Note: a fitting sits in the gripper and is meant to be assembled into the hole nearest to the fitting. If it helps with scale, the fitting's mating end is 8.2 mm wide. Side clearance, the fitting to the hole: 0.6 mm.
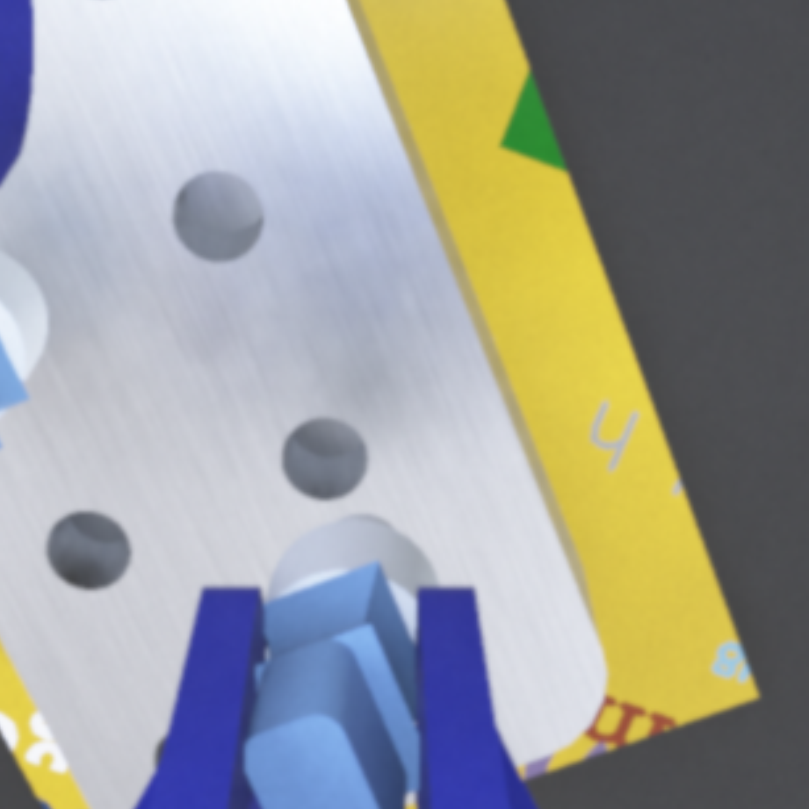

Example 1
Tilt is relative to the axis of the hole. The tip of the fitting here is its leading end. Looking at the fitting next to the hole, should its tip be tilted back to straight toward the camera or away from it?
Its tip should be tilted back toward the camera.

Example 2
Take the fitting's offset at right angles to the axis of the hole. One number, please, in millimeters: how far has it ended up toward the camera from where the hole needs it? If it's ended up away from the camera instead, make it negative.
-2 mm

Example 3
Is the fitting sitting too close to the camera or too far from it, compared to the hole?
Too far

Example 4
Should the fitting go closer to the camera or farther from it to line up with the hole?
Closer

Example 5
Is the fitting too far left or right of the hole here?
right

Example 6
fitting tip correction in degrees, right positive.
-2

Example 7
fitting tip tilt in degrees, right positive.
2

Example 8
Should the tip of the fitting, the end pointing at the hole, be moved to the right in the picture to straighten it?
No
